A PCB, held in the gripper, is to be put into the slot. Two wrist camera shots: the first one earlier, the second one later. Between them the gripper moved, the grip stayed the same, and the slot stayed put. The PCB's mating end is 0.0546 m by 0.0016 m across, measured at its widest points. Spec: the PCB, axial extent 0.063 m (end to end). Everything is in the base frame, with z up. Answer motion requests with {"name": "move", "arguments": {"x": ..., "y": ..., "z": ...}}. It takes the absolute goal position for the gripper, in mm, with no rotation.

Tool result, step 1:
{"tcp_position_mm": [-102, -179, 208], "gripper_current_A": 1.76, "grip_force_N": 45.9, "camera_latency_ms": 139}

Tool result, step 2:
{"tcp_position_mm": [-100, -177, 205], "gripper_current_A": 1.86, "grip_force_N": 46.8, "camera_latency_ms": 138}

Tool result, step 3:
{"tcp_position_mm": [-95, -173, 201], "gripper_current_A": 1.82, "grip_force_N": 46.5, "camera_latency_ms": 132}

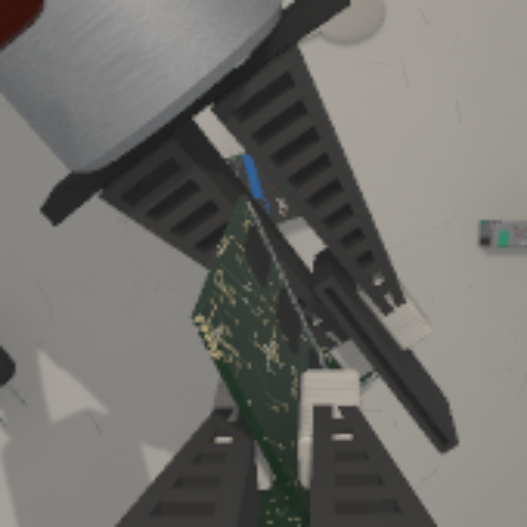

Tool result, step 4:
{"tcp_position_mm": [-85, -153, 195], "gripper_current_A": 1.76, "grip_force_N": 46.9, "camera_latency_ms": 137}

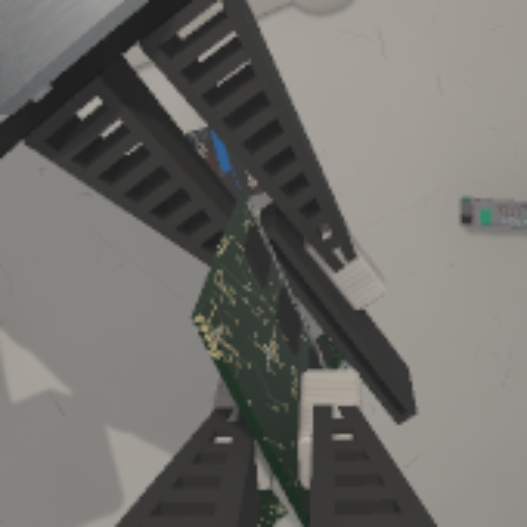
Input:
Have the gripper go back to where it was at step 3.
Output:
{"name": "move", "arguments": {"x": -95, "y": -173, "z": 201}}
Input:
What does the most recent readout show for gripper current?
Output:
1.76 A
